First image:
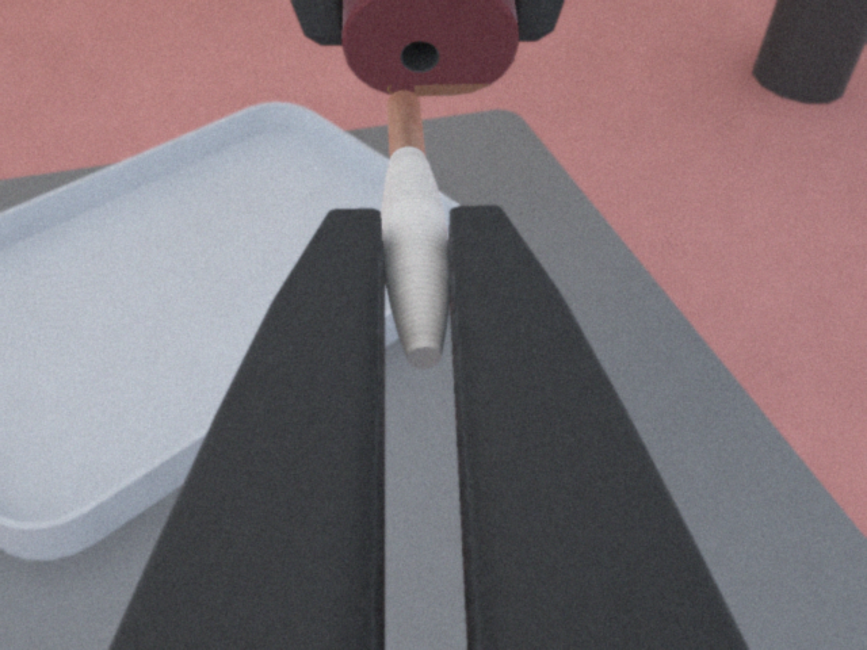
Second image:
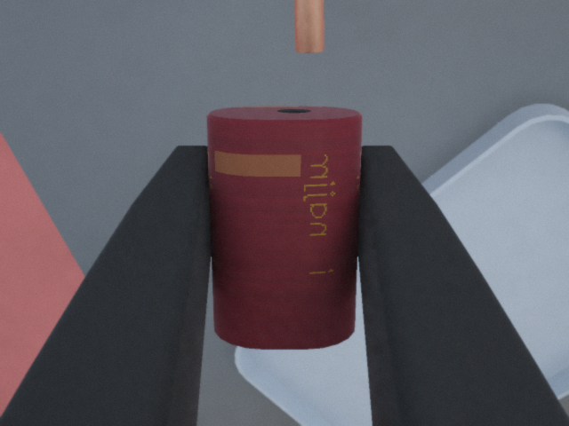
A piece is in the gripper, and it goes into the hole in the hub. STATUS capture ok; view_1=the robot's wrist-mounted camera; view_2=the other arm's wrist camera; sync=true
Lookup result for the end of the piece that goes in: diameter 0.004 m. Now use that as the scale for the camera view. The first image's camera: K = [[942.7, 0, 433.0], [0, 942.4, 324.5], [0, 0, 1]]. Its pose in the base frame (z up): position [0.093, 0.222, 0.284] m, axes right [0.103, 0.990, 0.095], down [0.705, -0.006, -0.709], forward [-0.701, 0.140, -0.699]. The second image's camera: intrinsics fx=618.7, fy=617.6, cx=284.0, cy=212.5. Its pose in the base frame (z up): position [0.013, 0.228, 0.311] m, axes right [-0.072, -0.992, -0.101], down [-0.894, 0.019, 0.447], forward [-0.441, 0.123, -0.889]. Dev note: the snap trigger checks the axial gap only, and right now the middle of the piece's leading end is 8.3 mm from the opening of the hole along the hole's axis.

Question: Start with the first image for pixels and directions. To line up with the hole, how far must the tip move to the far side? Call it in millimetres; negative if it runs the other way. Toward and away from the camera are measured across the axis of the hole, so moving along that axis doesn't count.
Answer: 0.0
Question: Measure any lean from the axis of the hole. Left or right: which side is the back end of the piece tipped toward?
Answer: Right
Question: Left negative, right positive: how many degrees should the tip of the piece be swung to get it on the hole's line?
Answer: 2°
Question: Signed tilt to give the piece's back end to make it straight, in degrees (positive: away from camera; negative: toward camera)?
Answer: +7°
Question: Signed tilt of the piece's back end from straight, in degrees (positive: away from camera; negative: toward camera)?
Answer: -7°
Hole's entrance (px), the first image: x=419, y=57
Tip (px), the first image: x=403, y=103
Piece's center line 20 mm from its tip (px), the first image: x=412, y=215
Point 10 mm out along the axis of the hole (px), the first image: x=421, y=112
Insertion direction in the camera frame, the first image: [-0.03, -0.82, 0.57]
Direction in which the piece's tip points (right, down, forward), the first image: [-0.07, -0.75, 0.66]
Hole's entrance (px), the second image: x=294, y=110
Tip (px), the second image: x=309, y=50
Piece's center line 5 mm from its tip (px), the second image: x=309, y=13
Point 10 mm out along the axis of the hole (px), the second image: x=294, y=38
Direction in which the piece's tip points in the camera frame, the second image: [0.04, 0.92, 0.39]
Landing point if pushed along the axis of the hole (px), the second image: x=309, y=110
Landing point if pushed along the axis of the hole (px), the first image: x=402, y=57
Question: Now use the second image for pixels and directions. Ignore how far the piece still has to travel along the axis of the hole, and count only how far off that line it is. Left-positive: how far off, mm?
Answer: -2.2 mm
